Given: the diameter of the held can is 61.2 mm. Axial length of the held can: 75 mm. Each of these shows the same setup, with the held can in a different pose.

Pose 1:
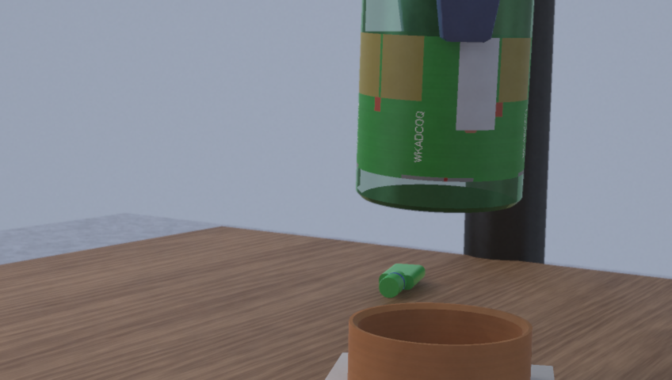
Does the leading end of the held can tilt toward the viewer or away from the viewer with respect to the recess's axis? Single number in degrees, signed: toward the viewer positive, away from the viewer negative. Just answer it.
-4

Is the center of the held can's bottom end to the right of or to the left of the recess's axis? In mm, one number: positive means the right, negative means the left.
-2.1

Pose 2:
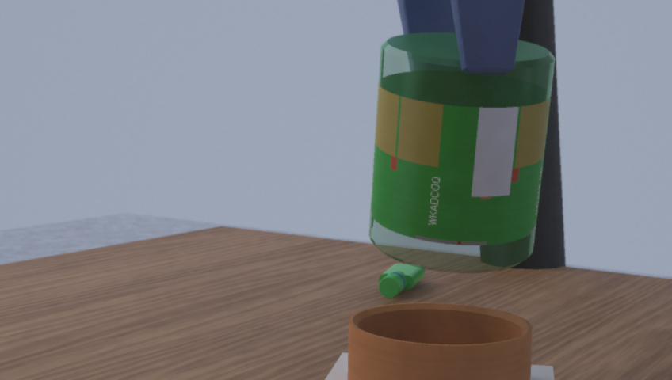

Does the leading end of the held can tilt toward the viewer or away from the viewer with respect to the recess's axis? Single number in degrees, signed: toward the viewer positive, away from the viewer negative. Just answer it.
-11

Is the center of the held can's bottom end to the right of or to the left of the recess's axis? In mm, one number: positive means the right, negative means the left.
2.9

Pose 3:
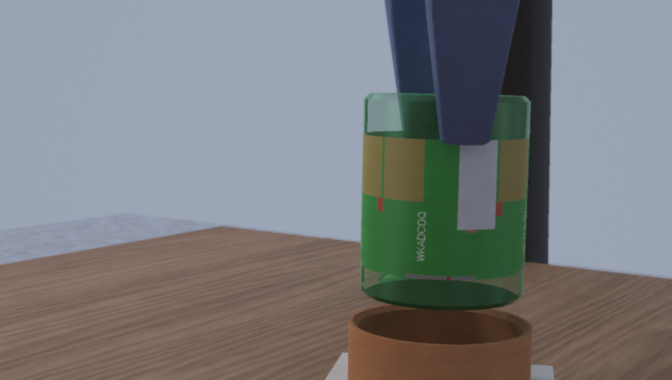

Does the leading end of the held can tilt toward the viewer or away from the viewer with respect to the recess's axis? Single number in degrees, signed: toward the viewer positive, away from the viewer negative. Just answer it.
0

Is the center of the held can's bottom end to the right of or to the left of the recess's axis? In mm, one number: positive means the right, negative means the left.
0.0

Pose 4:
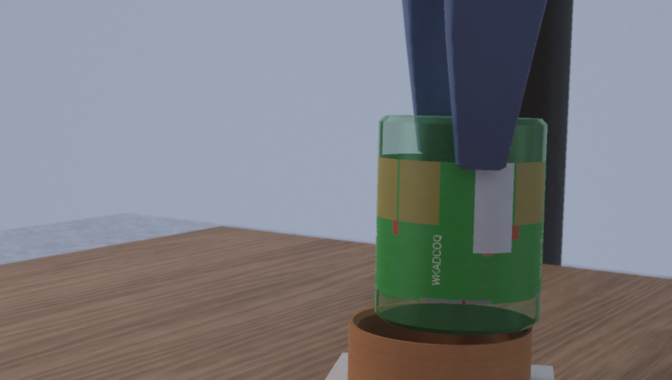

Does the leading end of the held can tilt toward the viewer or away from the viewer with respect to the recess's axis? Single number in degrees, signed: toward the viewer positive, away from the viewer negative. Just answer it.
1

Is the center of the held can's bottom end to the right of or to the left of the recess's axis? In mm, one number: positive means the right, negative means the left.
6.1

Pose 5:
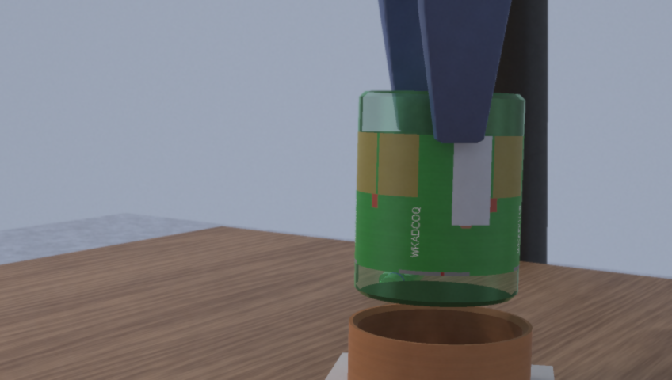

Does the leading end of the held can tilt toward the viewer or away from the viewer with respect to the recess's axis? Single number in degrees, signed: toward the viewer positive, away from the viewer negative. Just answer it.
2

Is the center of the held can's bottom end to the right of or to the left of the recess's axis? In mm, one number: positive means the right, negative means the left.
-2.1

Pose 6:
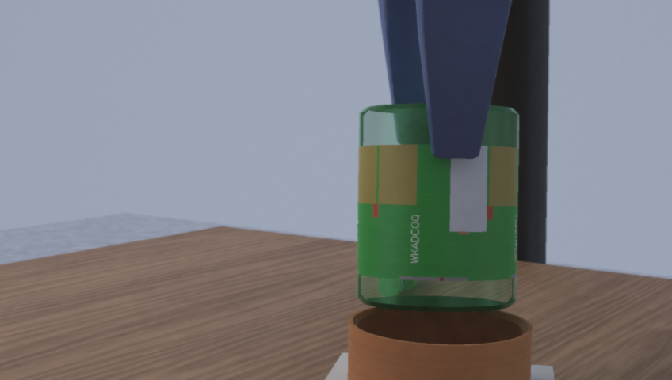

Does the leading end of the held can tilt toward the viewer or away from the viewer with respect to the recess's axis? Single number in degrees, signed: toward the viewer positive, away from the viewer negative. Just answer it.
6

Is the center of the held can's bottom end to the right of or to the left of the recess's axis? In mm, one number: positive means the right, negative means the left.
-1.8

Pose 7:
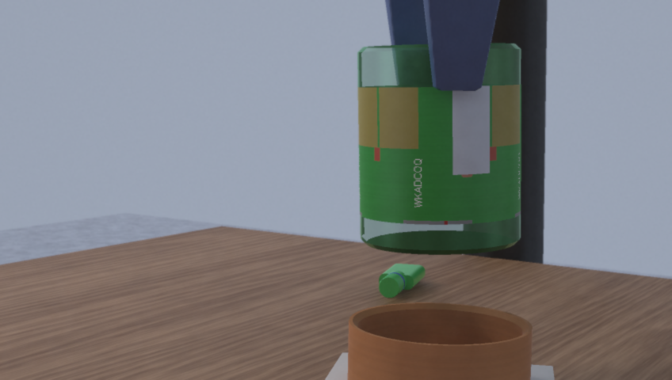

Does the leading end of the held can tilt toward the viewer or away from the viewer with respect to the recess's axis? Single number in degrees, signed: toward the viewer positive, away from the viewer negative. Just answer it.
-1

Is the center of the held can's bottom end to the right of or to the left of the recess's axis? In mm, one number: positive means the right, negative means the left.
-0.9

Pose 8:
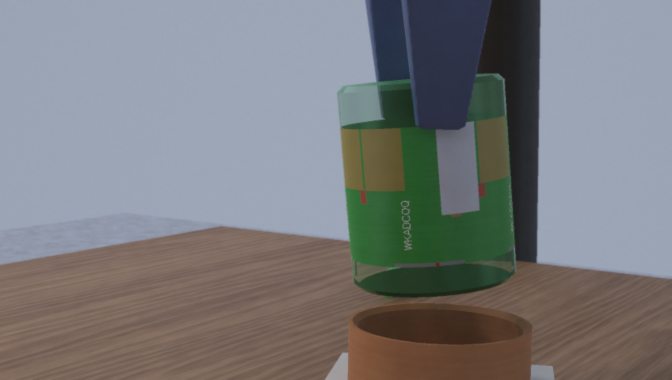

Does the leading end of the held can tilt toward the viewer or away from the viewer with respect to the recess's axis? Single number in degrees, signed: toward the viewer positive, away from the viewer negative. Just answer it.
-2

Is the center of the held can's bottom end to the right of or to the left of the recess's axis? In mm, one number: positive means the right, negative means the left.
-2.6
